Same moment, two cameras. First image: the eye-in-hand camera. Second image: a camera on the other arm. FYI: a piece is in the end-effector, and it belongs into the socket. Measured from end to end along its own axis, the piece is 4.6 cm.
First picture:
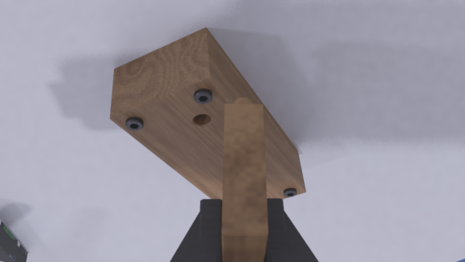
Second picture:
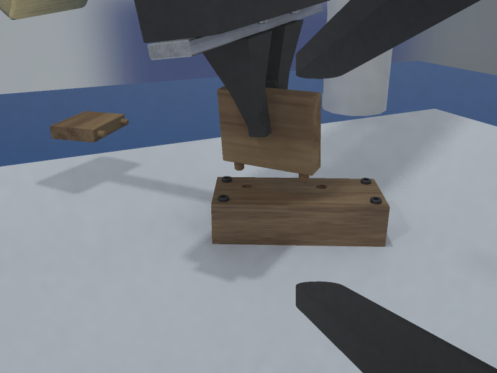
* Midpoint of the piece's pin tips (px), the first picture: (241, 138)
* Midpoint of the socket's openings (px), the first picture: (229, 147)
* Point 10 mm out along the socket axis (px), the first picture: (231, 171)
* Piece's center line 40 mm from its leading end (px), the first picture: (242, 253)
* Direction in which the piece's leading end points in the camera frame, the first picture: [0.01, -0.80, 0.60]
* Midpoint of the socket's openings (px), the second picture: (284, 186)
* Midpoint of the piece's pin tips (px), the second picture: (270, 174)
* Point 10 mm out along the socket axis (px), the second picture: (284, 168)
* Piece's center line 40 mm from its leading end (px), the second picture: (268, 102)
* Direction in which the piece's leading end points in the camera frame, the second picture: [0.05, 0.90, 0.44]
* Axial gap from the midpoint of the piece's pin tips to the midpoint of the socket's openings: 3.2 mm
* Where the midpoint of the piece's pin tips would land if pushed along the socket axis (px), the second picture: (270, 180)
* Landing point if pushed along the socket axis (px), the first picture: (240, 131)
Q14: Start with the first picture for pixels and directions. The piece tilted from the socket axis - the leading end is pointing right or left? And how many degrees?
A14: Right, 5°
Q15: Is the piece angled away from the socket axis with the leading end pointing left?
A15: No
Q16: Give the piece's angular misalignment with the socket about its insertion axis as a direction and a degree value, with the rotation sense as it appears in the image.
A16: clockwise 27 deg
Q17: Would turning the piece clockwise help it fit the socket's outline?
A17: No.
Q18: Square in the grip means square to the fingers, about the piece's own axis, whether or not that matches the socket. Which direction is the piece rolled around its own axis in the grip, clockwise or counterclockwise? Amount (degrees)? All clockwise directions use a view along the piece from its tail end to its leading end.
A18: 0°
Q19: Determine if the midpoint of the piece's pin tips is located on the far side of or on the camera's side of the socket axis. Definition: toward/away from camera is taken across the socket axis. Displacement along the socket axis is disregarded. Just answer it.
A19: Camera's side
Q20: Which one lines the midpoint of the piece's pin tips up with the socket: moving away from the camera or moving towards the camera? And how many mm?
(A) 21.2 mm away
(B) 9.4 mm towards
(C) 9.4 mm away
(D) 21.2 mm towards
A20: C
